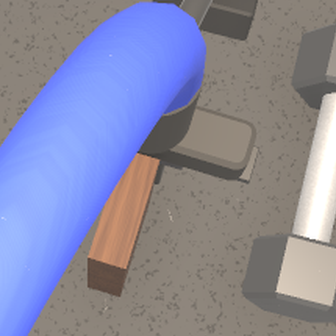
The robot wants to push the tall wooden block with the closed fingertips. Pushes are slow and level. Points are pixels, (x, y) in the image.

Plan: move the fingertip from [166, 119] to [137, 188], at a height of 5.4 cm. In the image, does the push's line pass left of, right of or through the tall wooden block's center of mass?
Through it

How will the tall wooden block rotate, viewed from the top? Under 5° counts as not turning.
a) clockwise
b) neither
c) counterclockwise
b
